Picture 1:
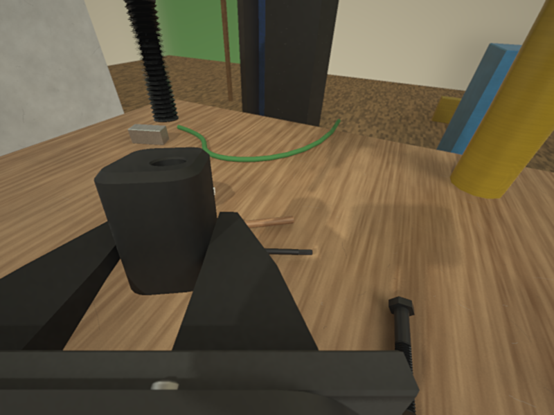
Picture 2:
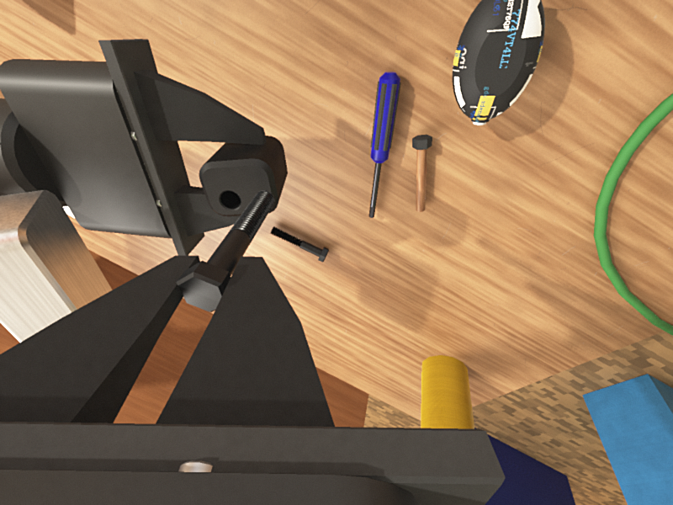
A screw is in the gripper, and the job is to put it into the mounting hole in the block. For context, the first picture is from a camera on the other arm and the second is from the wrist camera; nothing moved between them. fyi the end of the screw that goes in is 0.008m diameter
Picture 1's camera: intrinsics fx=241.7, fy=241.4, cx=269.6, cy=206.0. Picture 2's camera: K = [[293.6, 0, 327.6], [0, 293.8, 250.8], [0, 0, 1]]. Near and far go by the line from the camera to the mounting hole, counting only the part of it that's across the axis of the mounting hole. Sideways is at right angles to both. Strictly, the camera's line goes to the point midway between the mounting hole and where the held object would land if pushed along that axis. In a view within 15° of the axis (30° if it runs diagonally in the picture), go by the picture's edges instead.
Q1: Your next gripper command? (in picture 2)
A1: Swing the screw's back end 6° right and 4° towards the camera, pivoting on its tip. Move the screw 12.3 mm left and 14.3 mm away from the camera. Then guide it straight in.
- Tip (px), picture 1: (166, 119)
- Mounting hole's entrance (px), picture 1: (168, 161)
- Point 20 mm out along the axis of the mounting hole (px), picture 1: (152, 78)
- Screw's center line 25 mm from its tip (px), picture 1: (144, 23)
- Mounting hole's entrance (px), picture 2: (230, 200)
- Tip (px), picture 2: (265, 198)
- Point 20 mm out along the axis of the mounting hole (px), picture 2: (216, 224)
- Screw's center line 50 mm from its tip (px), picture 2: (210, 281)
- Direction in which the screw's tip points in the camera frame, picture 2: [0.13, -0.59, 0.80]
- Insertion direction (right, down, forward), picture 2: [0.01, -0.59, 0.81]
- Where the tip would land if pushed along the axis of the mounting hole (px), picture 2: (269, 189)
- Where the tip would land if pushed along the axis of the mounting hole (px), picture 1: (171, 147)
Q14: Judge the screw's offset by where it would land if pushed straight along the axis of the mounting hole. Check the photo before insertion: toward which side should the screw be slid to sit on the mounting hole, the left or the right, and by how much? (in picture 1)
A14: The left, 1.5 mm
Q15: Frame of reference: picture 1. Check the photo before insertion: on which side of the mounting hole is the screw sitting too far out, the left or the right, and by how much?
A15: The right, 1.5 mm
